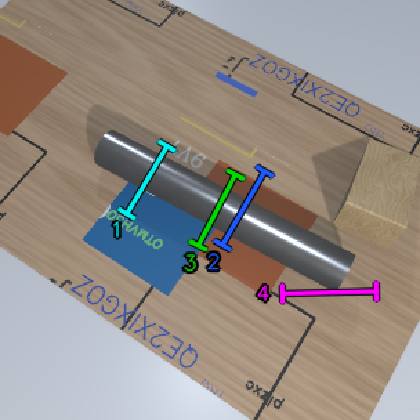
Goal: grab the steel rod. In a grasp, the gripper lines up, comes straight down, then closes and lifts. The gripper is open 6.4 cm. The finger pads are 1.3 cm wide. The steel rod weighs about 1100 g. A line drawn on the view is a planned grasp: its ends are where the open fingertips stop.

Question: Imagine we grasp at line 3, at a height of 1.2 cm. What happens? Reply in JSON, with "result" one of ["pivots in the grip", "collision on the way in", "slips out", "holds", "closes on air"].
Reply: {"result": "holds"}
